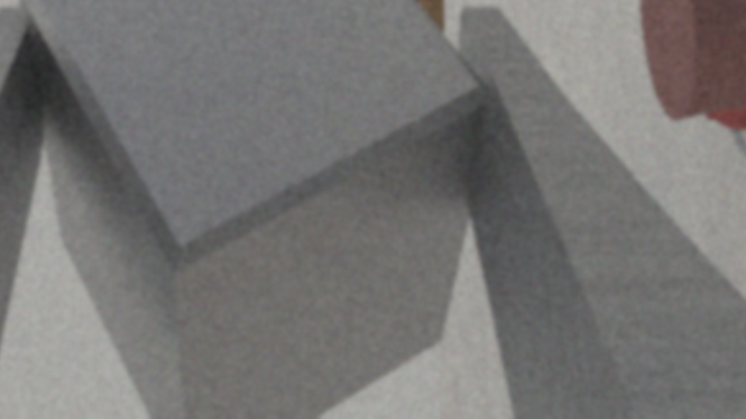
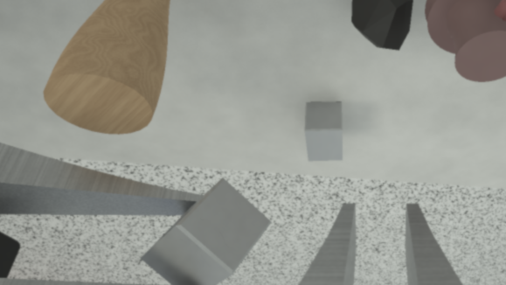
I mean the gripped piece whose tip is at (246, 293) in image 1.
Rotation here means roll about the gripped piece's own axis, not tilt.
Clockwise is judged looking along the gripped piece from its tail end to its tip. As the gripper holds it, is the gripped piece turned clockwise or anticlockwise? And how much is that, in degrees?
30° anticlockwise
